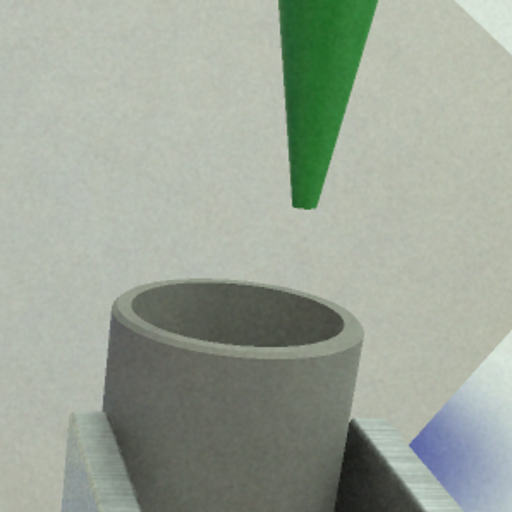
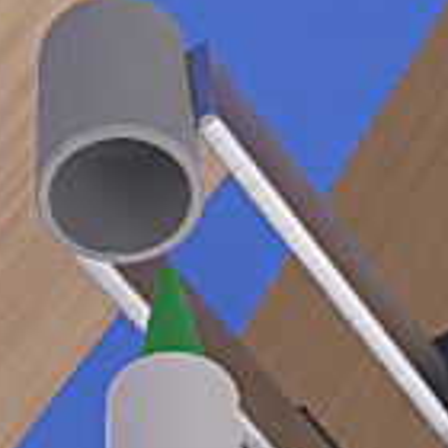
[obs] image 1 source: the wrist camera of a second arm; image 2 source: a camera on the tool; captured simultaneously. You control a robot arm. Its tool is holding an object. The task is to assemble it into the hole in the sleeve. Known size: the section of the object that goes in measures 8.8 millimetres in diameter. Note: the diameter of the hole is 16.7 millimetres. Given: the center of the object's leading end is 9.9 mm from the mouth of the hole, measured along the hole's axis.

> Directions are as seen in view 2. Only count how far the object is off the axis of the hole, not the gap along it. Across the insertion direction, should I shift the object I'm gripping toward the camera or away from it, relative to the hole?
I should shift it toward the camera.

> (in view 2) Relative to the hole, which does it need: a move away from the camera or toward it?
toward

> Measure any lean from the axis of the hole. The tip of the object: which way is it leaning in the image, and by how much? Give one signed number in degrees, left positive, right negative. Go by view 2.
-2°

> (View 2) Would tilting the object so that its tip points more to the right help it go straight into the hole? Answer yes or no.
no
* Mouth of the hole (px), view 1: (236, 312)
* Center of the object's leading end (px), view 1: (304, 206)
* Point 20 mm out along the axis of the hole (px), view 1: (269, 55)
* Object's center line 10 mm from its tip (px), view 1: (320, 66)
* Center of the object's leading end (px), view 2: (168, 270)
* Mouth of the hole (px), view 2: (120, 197)
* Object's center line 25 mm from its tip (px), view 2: (173, 424)
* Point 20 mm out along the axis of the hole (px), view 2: (125, 306)
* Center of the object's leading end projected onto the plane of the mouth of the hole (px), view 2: (163, 218)
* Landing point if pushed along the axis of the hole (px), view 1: (285, 334)

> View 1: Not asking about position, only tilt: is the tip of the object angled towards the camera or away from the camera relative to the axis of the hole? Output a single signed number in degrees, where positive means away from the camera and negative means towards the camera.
0
